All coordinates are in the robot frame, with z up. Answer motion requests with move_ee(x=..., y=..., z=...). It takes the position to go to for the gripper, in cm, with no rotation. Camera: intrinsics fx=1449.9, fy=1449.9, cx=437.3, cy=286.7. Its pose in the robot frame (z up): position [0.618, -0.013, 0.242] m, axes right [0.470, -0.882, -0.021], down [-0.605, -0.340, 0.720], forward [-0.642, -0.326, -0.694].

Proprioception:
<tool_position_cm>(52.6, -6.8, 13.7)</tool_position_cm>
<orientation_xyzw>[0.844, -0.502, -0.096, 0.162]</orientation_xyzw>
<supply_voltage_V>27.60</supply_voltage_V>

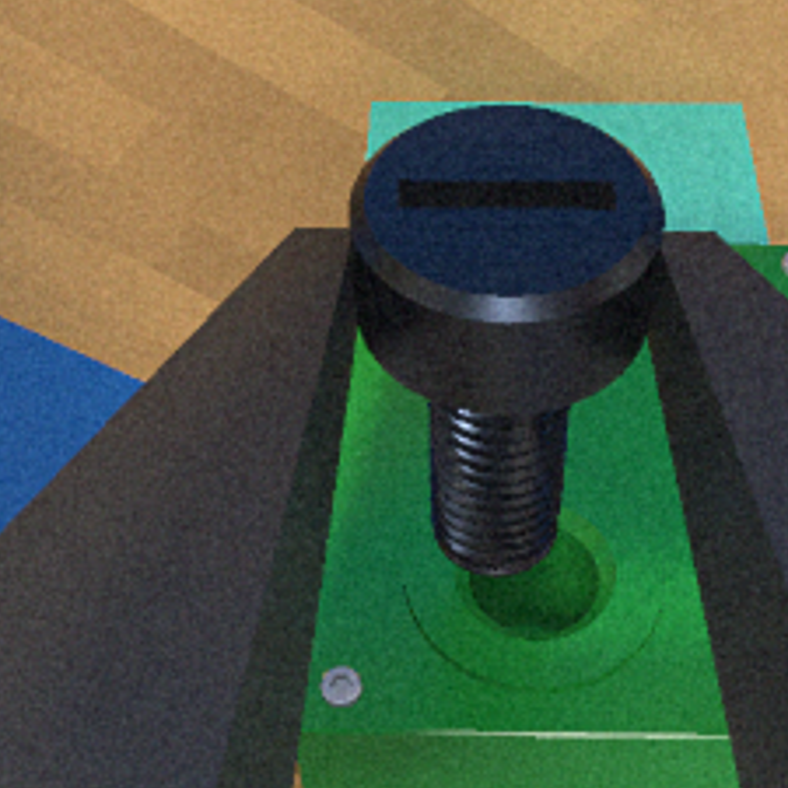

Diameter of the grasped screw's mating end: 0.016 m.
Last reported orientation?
[0.844, -0.502, -0.096, 0.162]

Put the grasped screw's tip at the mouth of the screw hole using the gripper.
move_ee(x=51.8, y=-7.8, z=13.5)
